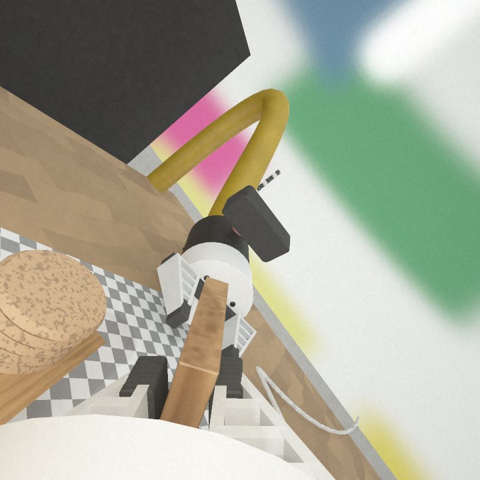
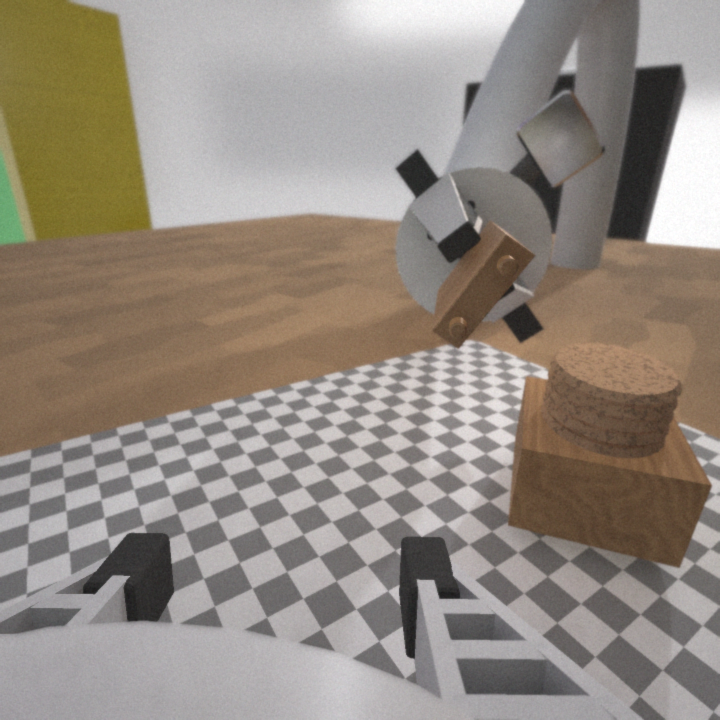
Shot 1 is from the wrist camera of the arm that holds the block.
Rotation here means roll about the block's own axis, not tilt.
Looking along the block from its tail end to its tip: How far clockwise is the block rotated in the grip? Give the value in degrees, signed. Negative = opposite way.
18
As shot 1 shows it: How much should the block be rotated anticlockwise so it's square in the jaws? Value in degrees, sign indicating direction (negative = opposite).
18
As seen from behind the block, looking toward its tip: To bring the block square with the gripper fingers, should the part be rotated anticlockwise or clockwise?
Anticlockwise
